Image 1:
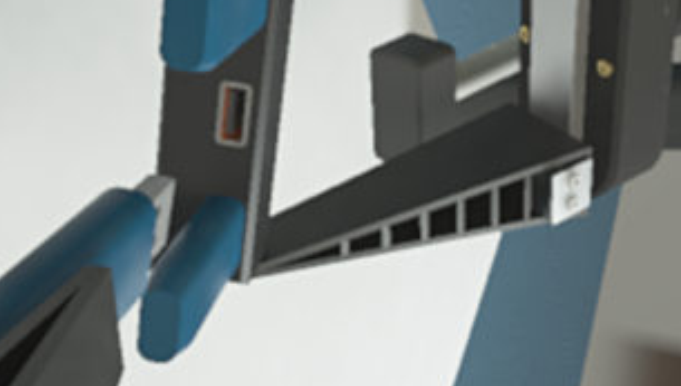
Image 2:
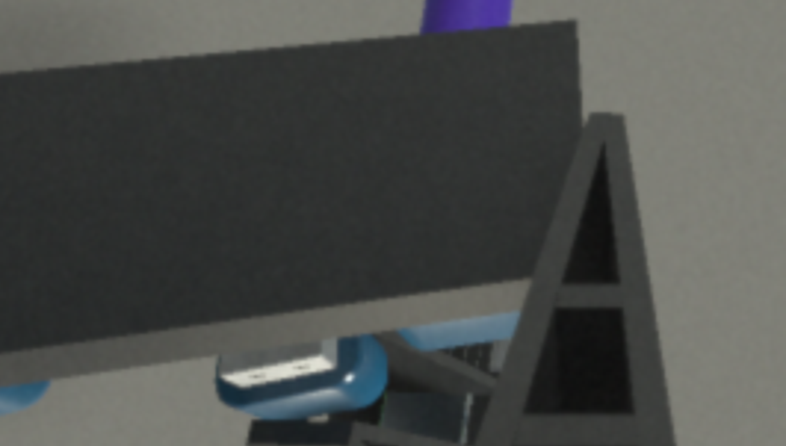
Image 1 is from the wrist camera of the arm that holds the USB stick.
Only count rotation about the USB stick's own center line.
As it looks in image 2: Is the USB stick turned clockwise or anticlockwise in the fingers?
Anticlockwise
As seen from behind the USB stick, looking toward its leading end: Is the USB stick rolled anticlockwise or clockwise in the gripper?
Clockwise
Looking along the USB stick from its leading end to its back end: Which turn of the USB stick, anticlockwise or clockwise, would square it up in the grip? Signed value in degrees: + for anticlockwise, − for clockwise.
-13
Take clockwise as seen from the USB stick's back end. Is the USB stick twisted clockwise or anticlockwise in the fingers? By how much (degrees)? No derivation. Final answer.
13 degrees clockwise
